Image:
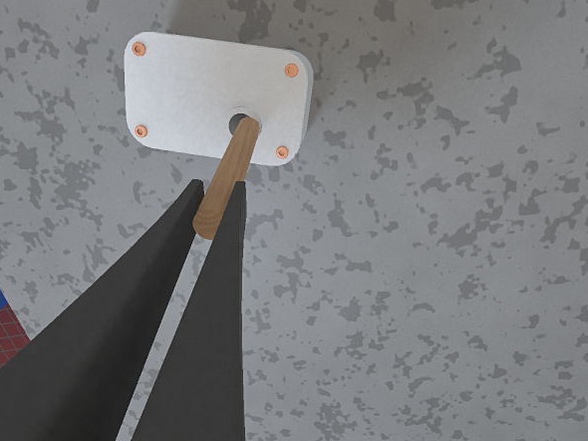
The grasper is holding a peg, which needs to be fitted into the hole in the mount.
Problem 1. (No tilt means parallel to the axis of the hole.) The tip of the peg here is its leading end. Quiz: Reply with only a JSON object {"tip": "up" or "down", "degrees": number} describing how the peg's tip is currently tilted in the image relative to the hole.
{"tip": "up", "degrees": 9}

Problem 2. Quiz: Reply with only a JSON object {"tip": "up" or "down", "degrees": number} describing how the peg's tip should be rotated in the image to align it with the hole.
{"tip": "down", "degrees": 9}

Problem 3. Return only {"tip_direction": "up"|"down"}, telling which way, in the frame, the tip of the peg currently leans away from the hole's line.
{"tip_direction": "up"}

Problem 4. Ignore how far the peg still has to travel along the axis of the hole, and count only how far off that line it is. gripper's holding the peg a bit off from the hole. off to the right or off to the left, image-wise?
to the right

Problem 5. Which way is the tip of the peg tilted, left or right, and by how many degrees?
Left, 5 degrees

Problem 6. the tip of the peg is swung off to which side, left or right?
left

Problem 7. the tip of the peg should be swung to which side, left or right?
right
